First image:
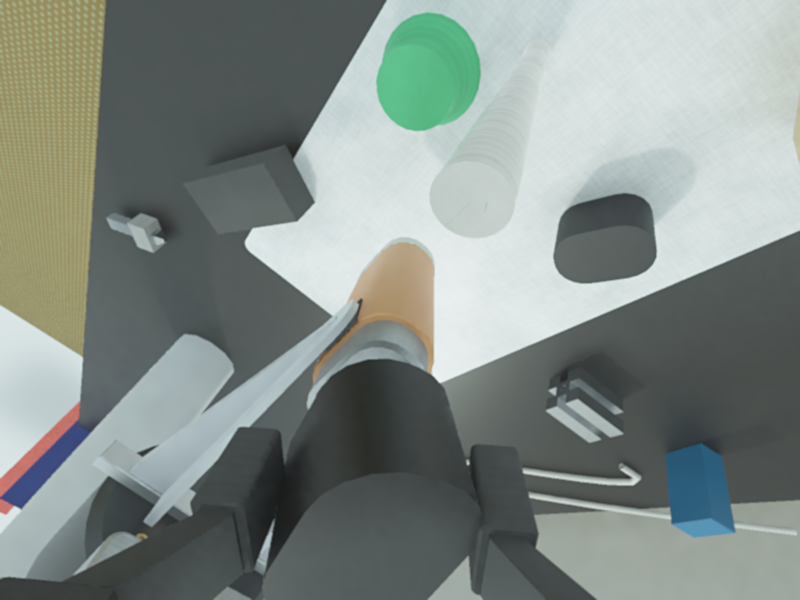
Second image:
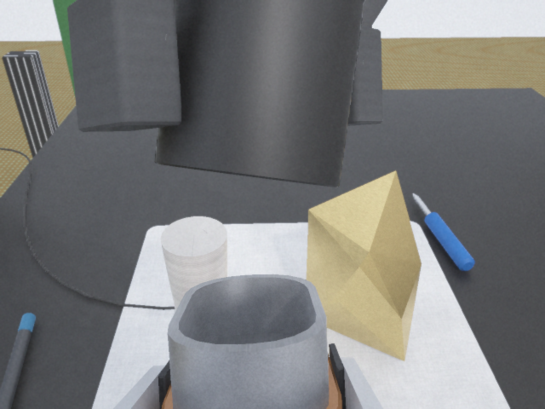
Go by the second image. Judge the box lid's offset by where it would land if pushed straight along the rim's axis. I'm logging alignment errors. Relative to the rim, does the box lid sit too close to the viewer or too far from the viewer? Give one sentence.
It sits too far from the viewer.
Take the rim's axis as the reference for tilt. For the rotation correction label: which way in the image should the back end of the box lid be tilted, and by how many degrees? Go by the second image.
Left, 10.4°
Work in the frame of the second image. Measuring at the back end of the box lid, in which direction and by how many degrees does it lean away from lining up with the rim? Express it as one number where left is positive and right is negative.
-10.4°
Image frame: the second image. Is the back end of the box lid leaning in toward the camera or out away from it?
away
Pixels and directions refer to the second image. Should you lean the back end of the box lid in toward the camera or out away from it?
toward
